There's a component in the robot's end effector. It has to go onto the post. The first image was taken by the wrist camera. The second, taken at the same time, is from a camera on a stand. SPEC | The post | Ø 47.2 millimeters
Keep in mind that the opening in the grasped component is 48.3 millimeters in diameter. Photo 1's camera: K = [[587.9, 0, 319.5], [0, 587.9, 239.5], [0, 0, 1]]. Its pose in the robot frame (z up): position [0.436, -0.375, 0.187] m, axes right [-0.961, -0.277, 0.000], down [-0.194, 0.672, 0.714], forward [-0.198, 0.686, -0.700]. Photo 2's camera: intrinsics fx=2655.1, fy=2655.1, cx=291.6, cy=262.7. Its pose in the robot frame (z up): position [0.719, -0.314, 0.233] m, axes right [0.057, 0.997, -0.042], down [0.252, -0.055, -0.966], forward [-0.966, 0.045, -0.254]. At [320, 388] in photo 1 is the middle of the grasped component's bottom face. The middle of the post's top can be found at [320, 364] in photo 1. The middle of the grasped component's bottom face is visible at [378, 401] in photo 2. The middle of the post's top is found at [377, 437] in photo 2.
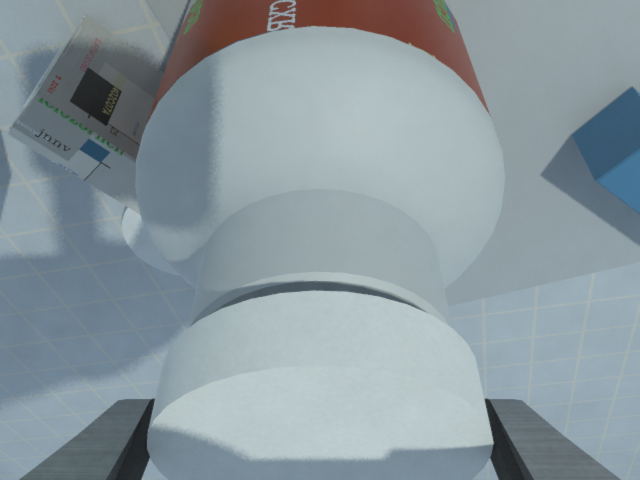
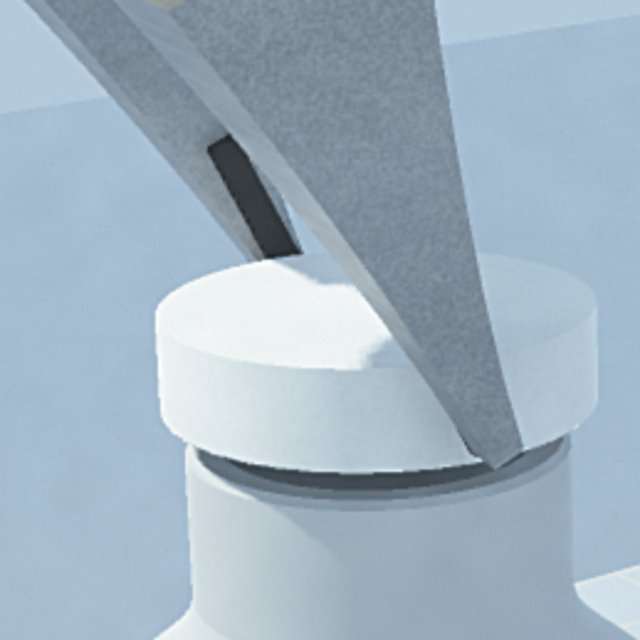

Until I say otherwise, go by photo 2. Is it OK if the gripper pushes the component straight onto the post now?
Yes. It's lined up and straight, so slide it straight on.
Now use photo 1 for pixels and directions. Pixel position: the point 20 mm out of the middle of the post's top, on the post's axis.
[320, 477]
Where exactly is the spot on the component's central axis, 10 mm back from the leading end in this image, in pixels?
[320, 444]
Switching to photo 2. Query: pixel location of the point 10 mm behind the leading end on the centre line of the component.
[375, 322]
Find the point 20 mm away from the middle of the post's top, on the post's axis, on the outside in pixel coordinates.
[371, 279]
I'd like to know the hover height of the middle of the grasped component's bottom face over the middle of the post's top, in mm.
4.6
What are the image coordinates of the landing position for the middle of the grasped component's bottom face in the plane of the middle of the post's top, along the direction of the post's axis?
[380, 436]
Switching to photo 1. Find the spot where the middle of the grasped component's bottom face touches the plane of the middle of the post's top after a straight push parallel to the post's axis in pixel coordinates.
[320, 365]
